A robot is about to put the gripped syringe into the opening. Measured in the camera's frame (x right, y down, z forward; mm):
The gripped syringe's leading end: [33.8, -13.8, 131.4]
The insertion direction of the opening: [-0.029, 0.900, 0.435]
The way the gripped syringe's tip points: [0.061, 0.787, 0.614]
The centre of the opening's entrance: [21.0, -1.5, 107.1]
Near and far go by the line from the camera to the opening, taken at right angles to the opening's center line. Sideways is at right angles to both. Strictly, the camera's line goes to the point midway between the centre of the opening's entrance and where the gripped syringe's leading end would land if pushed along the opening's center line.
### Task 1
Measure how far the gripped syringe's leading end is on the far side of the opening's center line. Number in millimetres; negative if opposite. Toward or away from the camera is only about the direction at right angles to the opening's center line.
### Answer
30
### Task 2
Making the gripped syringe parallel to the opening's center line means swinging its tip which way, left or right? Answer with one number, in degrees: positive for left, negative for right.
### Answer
2
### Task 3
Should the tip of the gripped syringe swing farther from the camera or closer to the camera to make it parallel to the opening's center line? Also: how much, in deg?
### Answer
closer, 13°
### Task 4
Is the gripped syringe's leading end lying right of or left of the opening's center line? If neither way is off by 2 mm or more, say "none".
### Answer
right
